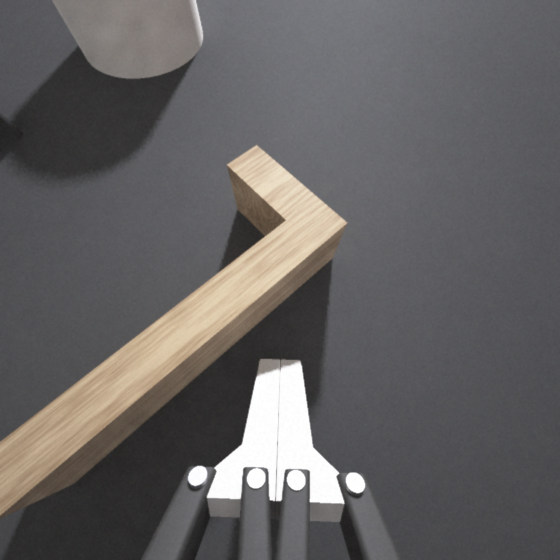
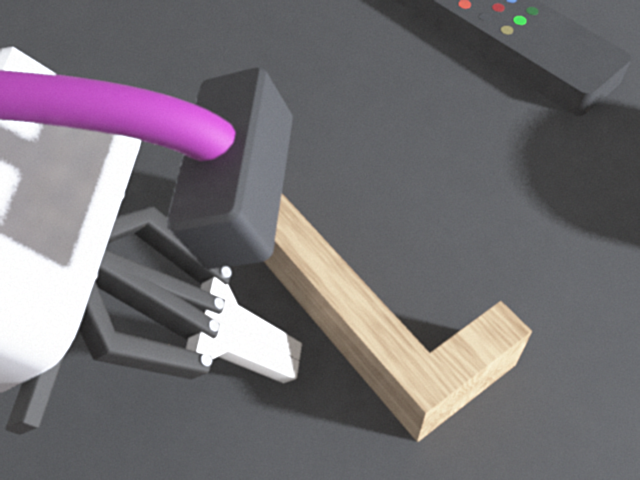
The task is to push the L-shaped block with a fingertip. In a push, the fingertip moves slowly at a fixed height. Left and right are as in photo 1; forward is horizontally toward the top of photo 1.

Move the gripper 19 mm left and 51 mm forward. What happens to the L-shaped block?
It slides, and turns counterclockwise by about 20° (seen from above).

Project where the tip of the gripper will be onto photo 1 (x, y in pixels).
(242, 260)

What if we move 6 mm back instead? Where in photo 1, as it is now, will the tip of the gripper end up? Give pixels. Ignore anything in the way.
(280, 383)
